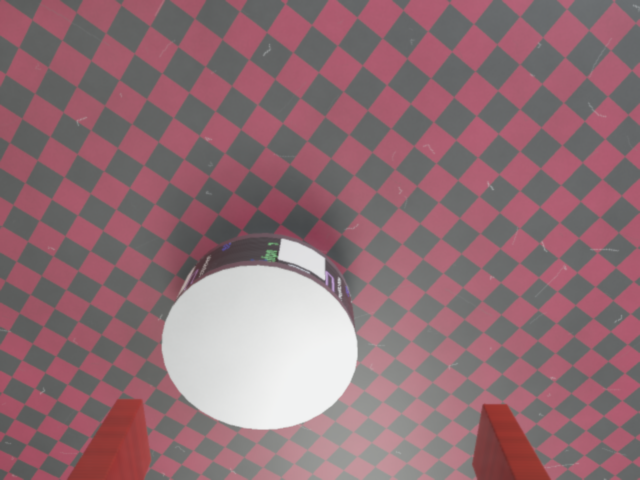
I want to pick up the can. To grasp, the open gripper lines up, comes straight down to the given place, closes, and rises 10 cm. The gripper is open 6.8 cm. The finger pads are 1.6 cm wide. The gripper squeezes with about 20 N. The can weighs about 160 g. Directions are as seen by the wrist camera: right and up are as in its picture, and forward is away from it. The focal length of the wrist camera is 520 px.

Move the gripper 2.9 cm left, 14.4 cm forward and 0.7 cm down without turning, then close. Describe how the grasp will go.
A finger hits the can on the way in.

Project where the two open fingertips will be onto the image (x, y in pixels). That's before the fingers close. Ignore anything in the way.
[186, 336] and [327, 338]

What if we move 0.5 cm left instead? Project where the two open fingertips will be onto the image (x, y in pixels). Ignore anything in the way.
[121, 431] and [451, 435]

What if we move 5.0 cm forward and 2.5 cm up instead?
[202, 288] and [427, 292]

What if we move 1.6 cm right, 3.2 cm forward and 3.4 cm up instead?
[245, 259] and [499, 263]

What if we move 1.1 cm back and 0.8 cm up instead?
[127, 406] and [494, 411]
